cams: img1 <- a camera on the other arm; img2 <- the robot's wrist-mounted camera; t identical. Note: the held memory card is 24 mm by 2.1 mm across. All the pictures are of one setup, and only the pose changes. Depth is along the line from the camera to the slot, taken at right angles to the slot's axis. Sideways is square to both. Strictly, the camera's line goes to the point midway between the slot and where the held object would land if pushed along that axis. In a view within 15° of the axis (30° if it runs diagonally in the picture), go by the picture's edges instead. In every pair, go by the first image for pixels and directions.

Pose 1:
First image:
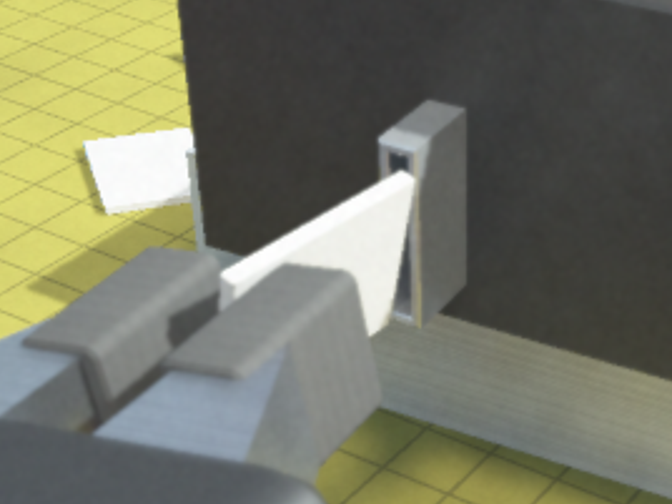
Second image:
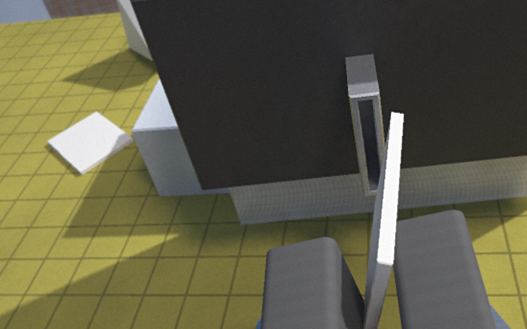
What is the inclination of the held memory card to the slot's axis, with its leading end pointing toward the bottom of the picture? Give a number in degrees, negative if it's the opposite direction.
7.8
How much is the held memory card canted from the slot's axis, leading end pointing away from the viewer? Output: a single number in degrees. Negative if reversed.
-6.3
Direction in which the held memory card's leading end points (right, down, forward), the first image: [0.56, -0.48, 0.68]

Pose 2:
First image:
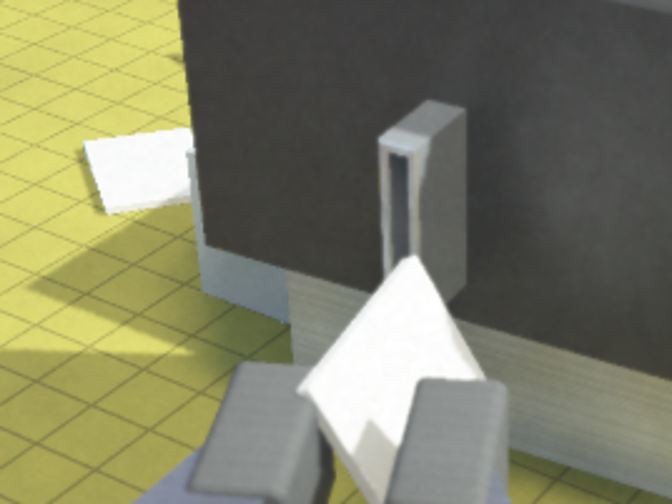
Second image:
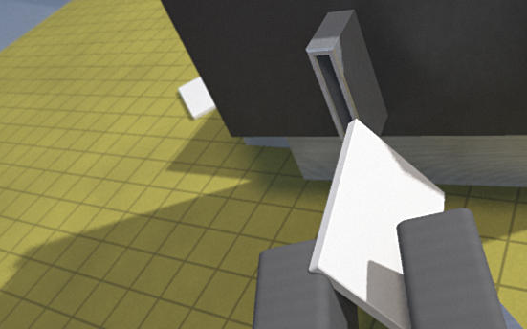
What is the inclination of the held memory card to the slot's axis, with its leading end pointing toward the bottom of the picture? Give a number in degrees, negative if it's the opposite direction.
-5.2
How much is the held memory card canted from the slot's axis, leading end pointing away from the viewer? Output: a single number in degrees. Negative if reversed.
4.0
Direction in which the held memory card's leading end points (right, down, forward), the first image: [0.30, -0.58, 0.76]

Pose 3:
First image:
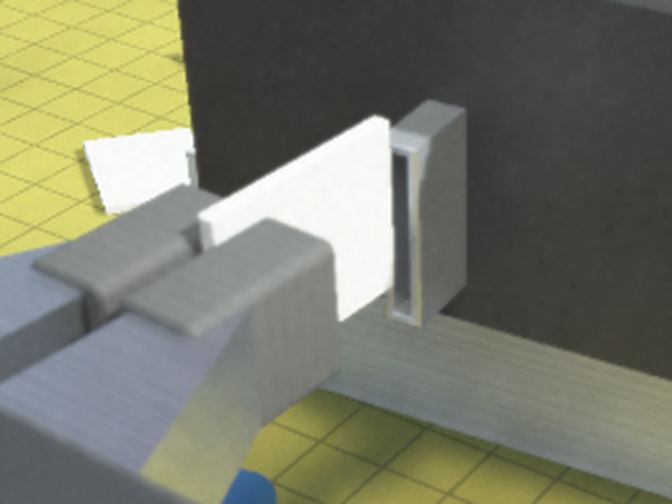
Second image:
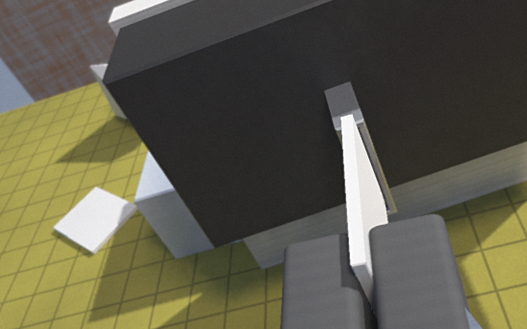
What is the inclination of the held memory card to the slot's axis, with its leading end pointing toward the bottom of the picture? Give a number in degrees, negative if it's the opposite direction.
6.2
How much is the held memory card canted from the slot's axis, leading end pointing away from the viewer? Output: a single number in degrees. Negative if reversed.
-5.5
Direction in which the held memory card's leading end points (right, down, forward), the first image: [0.53, -0.50, 0.68]

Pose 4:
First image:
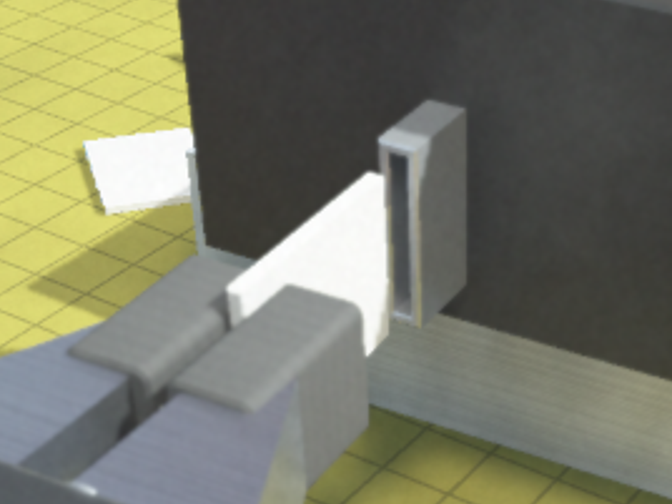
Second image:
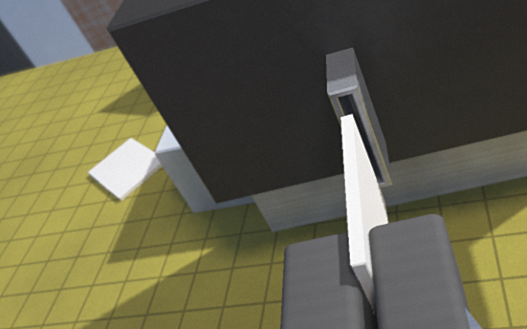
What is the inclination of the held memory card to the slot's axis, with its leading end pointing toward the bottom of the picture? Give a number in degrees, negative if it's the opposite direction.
0.0
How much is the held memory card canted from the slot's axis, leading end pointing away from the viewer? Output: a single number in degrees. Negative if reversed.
0.0
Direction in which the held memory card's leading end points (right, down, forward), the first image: [0.41, -0.55, 0.73]

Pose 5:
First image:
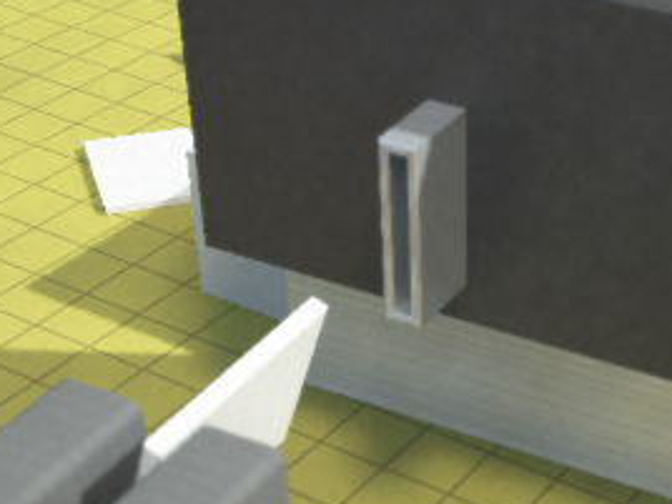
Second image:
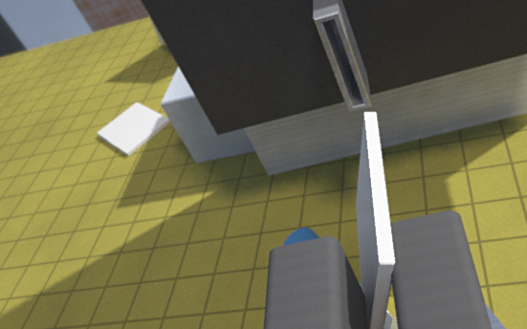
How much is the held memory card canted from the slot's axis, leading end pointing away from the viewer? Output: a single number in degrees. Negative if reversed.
-1.0
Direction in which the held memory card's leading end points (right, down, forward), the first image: [0.42, -0.55, 0.72]
